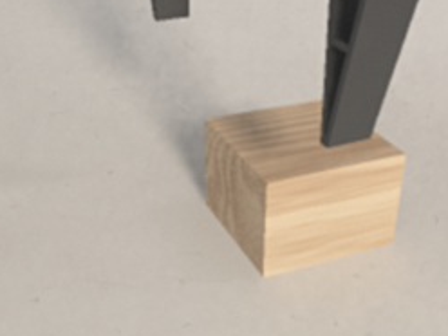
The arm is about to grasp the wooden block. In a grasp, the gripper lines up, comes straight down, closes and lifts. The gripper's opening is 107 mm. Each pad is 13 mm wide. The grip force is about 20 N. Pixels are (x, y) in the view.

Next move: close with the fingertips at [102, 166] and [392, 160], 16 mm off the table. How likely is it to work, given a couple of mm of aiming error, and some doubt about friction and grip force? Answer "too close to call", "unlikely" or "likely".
too close to call
